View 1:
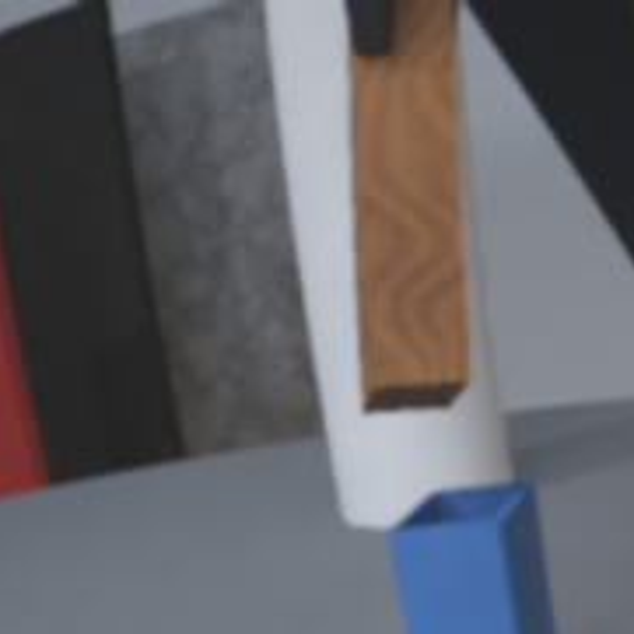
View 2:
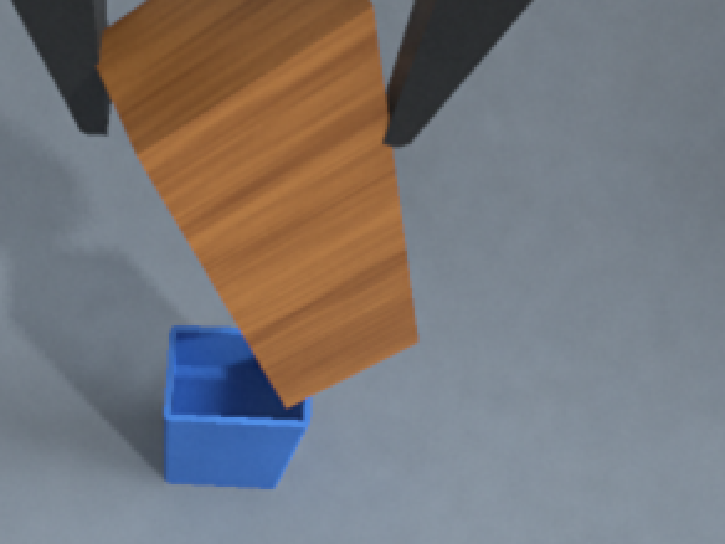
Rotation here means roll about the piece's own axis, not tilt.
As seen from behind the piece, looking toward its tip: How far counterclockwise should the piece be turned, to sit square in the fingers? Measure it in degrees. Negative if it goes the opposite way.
-26.5
